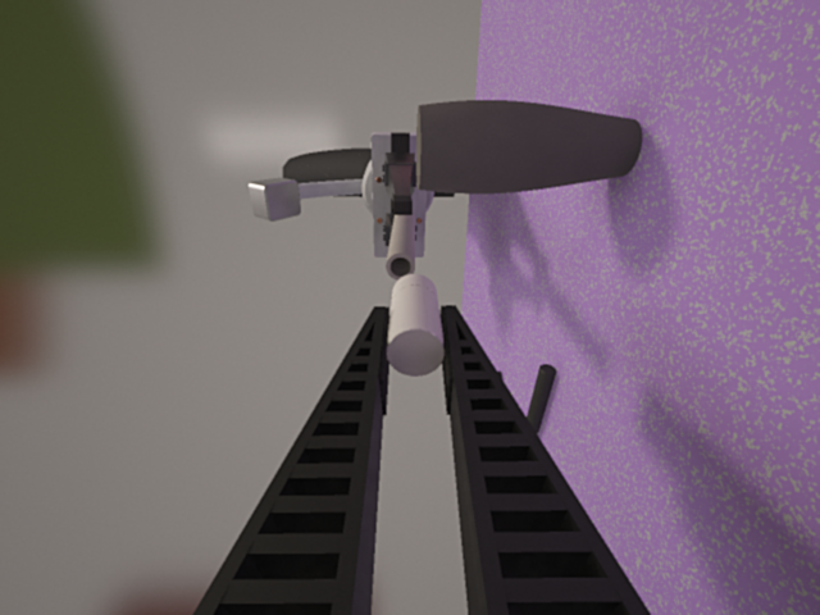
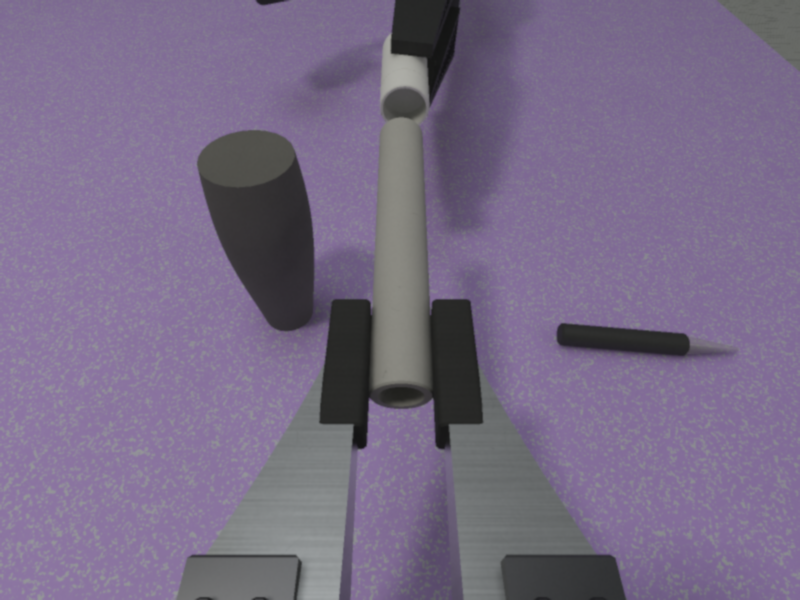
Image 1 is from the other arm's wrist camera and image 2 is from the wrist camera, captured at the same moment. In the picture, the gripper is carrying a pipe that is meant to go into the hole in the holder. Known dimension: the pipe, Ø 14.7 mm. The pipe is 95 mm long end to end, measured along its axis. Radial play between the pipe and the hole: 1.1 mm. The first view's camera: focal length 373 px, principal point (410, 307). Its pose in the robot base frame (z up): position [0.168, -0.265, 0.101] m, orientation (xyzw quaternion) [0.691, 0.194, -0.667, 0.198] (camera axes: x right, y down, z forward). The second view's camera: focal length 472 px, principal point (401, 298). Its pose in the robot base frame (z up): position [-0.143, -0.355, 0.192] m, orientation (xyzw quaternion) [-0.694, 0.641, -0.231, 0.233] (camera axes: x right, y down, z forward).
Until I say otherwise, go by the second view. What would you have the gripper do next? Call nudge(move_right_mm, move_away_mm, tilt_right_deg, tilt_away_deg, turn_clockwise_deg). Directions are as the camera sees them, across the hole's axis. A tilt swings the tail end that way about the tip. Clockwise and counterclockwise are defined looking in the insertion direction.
nudge(1.2, 6.9, 0, 0, 0)

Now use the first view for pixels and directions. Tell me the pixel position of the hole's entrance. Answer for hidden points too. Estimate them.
(414, 294)

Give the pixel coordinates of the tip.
(400, 267)

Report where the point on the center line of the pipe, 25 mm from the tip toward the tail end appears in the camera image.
(401, 250)

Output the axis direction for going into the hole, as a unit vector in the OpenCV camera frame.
[0.00, 0.47, -0.88]

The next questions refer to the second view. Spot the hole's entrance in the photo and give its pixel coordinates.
(404, 108)

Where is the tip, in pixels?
(401, 136)

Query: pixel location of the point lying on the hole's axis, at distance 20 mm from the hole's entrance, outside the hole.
(404, 140)

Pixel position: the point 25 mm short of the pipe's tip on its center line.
(401, 186)

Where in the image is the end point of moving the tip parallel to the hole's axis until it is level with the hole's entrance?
(401, 92)

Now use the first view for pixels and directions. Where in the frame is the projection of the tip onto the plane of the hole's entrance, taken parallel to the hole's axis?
(398, 291)

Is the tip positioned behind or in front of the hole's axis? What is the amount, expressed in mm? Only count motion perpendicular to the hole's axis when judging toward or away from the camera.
1 mm in front
